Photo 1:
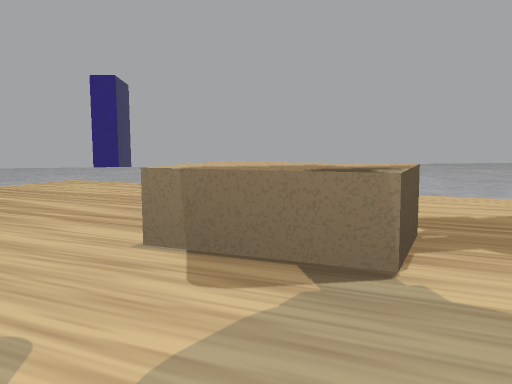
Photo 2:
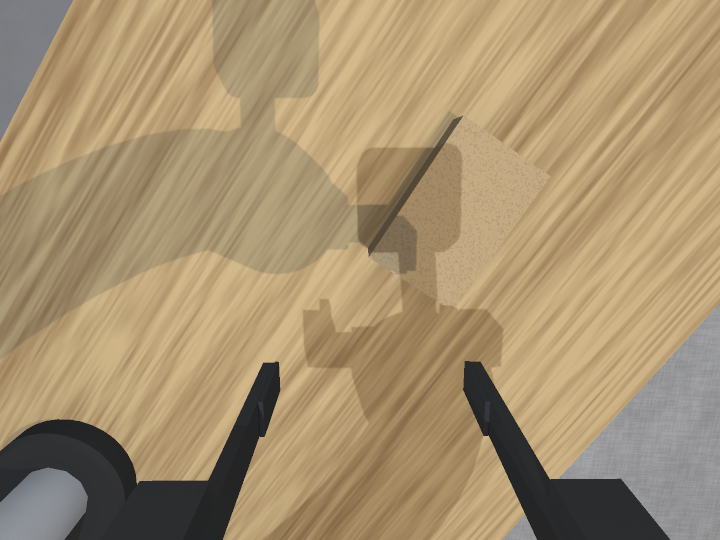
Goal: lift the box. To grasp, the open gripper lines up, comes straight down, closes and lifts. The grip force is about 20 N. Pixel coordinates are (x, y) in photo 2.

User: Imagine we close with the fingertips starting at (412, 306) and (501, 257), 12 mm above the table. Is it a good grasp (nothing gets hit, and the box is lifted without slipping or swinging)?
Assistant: No
